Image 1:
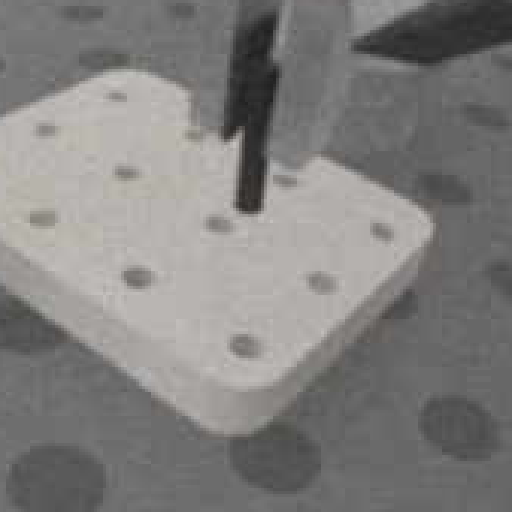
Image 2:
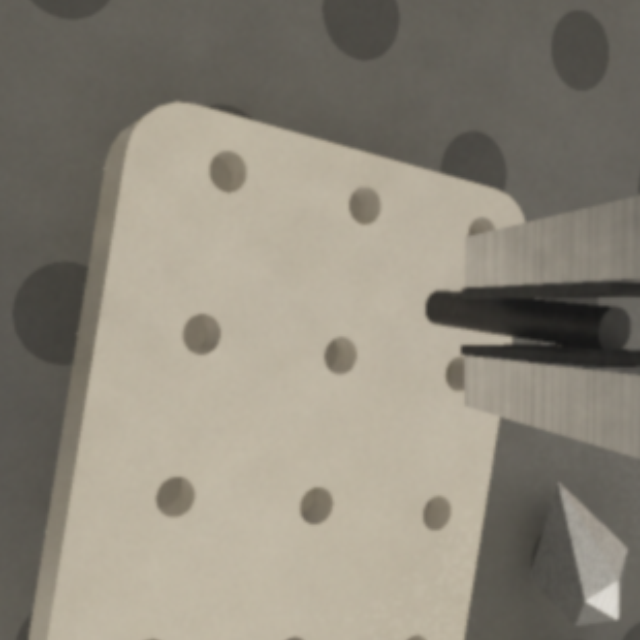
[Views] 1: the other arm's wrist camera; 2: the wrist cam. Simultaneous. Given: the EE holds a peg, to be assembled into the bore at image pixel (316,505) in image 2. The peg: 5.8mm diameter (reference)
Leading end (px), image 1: (248, 206)
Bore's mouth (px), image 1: (127, 173)
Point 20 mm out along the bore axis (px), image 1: (134, 98)
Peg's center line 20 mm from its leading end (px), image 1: (258, 119)
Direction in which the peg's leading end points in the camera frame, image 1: [0.03, 0.74, 0.67]
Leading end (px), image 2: (438, 307)
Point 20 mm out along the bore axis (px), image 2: (385, 544)
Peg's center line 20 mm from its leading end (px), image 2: (539, 320)
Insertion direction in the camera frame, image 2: [-0.36, -0.06, 0.93]
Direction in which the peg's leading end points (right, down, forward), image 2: [-0.39, -0.11, 0.91]
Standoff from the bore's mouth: 14.1 mm
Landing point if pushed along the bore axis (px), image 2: (386, 304)
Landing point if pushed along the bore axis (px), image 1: (237, 261)
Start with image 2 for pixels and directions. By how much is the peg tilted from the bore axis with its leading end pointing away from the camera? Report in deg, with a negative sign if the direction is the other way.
-3
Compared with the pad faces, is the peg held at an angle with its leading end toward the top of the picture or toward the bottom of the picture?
Up
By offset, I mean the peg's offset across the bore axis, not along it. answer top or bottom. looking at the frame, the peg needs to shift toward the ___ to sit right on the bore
bottom
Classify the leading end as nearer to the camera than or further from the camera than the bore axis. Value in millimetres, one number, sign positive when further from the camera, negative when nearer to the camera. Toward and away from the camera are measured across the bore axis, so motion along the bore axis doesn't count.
+2.7
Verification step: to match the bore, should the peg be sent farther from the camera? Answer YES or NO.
NO
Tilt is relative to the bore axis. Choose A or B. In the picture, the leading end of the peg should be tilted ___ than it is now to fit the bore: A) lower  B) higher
A
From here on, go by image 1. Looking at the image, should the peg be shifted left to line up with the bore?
Yes
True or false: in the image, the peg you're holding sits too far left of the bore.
False
